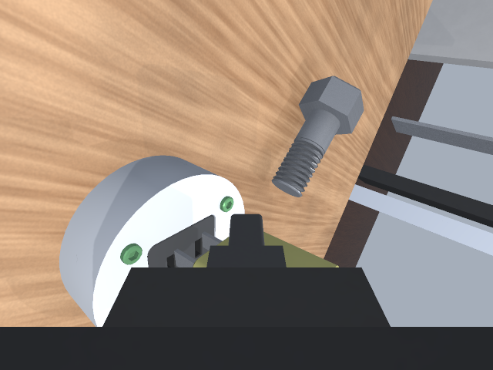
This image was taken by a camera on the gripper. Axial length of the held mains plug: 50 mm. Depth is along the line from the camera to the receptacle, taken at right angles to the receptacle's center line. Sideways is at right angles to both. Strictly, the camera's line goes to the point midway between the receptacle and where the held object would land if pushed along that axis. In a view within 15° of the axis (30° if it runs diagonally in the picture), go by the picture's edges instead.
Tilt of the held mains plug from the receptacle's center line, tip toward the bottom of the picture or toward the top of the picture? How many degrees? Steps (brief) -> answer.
Tip at (190, 247)
10 mm back along its center line: (210, 259)
If it were straight, that would be at (209, 260)
The difference has a component of 1.6 px toward the top of the picture
At about 3.05 px/mm, that's 1.6 / 3.05 = 0.5 mm
Its back end leans asin(0.5 / 10) = 3° that way, so its tip points toward the bottom of the picture
So: Down, 3°
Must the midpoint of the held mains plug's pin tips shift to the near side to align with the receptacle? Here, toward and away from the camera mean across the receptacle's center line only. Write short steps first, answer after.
Tip at (190, 247), receptacle at (185, 256)
Gap along the axis ≈ 2.3 mm
Pushed straight in, it lands at (185, 244)
Its miss has a component of 6.5 px to the near side
Scale that way ≈ 1.64 px/mm
Offset = 6.5 / 1.64 = 4.0 mm
So: No
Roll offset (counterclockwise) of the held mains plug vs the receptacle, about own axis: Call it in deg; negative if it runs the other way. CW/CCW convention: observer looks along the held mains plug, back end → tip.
2
